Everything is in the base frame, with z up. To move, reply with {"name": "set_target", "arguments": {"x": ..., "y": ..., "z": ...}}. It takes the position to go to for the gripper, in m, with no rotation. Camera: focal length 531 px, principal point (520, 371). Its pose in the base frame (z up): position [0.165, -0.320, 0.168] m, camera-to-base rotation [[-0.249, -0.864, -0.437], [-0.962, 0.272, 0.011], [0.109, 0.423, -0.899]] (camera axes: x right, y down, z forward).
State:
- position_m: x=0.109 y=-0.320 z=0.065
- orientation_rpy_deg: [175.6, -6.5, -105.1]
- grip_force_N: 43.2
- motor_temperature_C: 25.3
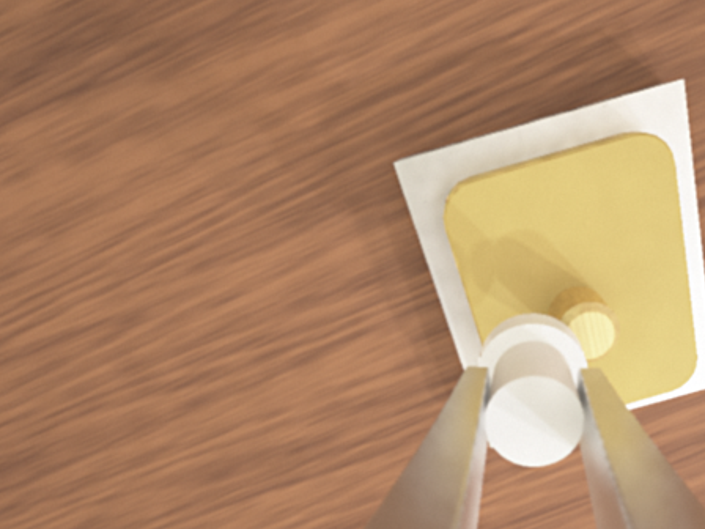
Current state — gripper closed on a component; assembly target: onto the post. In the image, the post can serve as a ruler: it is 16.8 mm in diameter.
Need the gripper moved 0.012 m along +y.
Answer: {"name": "set_target", "arguments": {"x": 0.109, "y": -0.308, "z": 0.065}}
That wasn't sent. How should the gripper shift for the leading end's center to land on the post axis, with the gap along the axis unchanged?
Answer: {"name": "set_target", "arguments": {"x": 0.111, "y": -0.336, "z": 0.065}}
